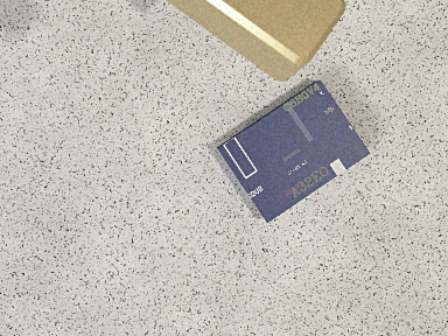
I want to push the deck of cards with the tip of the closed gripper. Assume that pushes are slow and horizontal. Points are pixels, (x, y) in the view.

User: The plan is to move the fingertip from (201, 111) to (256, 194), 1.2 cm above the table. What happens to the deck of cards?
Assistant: It slides, and turns counterclockwise by about 40° (seen from above).

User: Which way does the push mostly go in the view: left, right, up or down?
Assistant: down
